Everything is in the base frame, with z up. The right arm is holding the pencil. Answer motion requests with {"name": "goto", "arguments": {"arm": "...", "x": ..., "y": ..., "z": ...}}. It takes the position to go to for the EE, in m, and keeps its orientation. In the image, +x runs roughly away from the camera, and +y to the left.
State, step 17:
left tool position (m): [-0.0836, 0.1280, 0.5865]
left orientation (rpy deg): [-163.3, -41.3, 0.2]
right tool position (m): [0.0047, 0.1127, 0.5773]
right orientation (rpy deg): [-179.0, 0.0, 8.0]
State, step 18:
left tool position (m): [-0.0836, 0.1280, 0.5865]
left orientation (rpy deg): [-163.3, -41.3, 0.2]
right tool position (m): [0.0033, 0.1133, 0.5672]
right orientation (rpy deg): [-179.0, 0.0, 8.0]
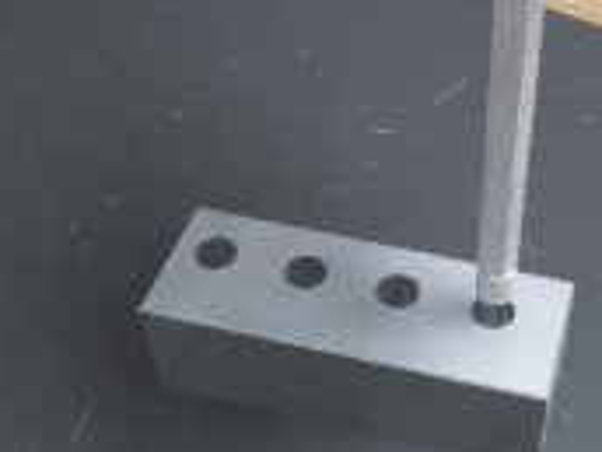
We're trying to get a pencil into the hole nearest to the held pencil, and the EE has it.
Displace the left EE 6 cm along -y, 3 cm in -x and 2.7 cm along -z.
{"name": "goto", "arguments": {"arm": "left", "x": -0.1136, "y": 0.0680, "z": 0.5595}}
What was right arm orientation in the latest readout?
[-179.0, 0.0, 8.0]
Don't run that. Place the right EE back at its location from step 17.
{"name": "goto", "arguments": {"arm": "right", "x": 0.0047, "y": 0.1127, "z": 0.5773}}
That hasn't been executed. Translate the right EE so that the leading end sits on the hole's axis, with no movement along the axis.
{"name": "goto", "arguments": {"arm": "right", "x": 0.0040, "y": 0.1133, "z": 0.5672}}
